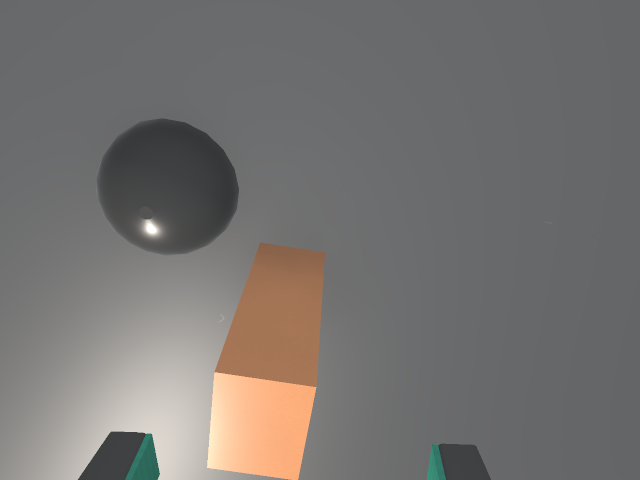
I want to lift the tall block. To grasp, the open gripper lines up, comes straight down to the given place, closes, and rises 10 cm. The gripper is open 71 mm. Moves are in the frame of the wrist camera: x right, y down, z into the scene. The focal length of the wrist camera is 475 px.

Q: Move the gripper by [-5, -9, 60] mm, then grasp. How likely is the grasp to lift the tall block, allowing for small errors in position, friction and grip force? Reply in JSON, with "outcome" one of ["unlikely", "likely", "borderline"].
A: {"outcome": "likely"}

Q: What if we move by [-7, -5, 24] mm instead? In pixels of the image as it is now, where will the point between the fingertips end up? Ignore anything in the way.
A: [274, 407]

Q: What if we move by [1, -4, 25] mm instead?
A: [298, 408]
